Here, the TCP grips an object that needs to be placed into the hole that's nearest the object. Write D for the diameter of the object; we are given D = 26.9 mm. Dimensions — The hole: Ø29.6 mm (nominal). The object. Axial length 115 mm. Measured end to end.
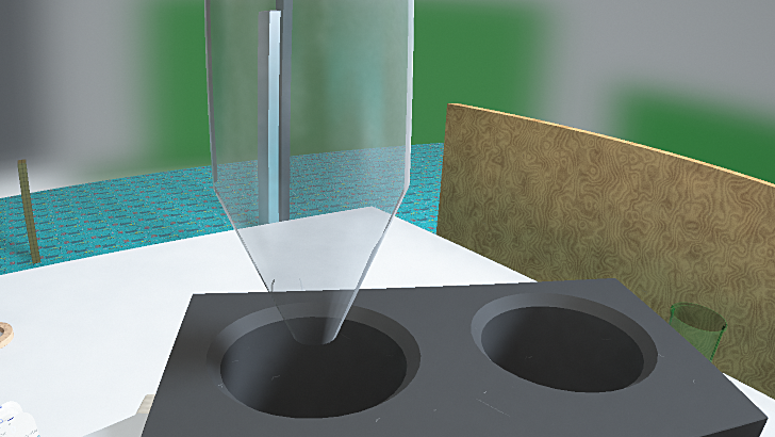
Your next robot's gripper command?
It's lined up and straight, so slide it straight in.
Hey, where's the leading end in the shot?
(314, 334)
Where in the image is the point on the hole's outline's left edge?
(219, 352)
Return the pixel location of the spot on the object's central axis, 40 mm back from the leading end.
(309, 65)
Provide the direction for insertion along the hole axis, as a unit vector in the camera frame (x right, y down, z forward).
[0.00, 0.92, 0.38]
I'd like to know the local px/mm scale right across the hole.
6.4
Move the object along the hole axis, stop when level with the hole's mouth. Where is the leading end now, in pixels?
(315, 349)
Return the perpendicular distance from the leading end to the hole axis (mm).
0.5 mm
